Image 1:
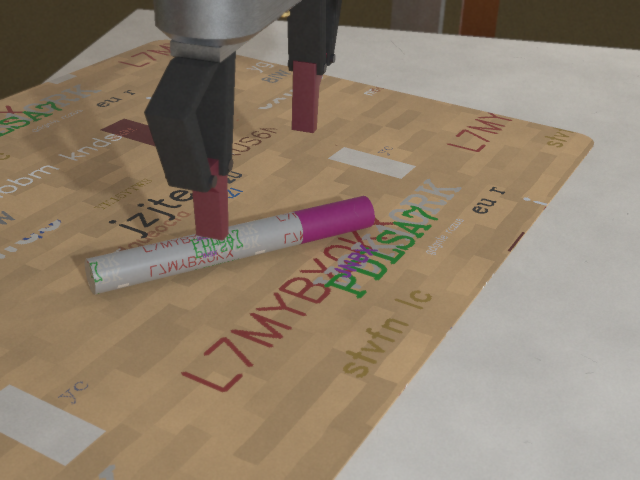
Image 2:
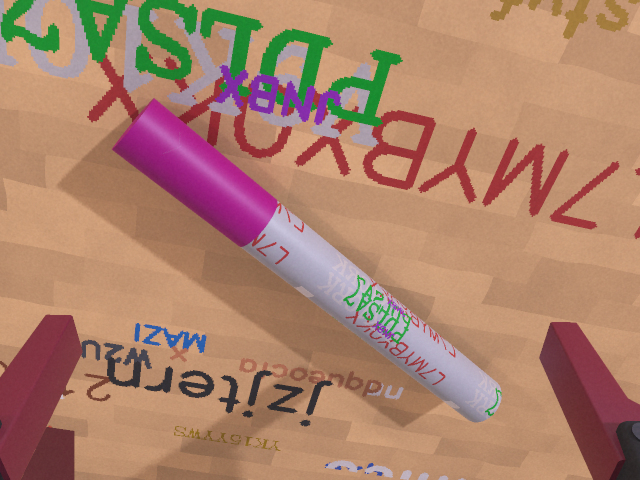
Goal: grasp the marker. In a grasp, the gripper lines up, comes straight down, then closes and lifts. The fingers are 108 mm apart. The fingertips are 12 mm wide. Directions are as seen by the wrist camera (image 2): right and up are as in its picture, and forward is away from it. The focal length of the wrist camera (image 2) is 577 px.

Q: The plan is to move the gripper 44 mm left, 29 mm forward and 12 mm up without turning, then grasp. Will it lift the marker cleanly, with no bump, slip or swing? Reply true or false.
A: false
